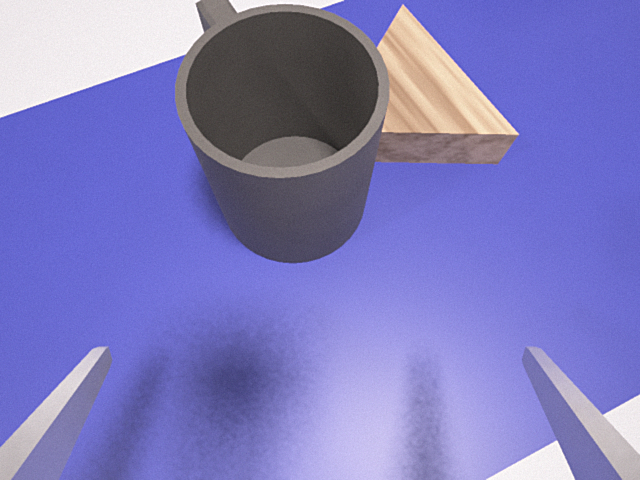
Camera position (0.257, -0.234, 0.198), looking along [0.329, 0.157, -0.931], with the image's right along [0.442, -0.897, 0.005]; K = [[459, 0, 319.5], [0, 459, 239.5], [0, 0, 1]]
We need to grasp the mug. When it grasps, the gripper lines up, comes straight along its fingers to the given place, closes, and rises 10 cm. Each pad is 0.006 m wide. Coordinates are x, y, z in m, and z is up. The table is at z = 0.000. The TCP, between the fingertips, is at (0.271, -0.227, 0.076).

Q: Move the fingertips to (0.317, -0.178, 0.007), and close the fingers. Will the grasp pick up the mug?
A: No

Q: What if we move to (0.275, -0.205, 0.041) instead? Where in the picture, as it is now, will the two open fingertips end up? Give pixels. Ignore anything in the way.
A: (106, 329) and (421, 329)

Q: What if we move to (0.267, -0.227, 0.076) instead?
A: (99, 371) and (517, 370)
